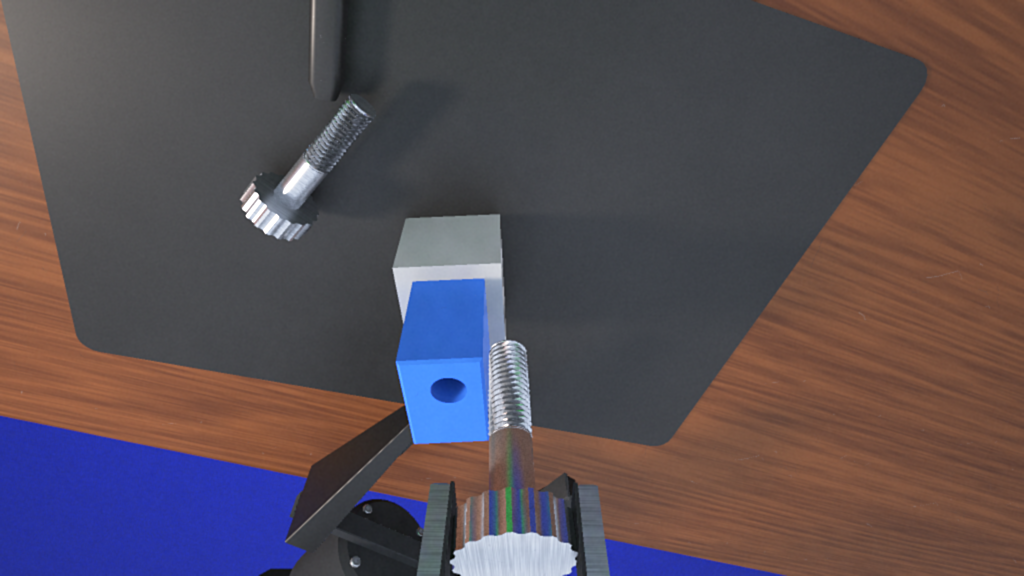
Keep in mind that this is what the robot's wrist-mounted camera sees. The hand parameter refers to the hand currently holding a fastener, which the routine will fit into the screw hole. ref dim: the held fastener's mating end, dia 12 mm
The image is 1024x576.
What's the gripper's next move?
Swing the fastener's rear end 4° closer to the camera, pivoting on its tip. Shift the fastener 19.0 mm left and 24.7 mm farther from the camera. Then guide it straight in.

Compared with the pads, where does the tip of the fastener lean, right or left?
Left

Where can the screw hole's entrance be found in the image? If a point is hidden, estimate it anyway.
[448, 390]

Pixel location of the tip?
[507, 351]

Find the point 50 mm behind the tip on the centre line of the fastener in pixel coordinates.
[512, 504]

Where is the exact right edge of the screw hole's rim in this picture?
[467, 391]

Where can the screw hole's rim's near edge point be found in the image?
[448, 377]

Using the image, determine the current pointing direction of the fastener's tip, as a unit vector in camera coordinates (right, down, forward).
[-0.03, -0.63, 0.78]

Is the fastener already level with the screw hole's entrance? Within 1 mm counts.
No

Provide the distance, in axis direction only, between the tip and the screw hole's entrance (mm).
5.8 mm

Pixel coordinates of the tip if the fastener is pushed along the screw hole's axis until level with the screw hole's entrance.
[507, 339]
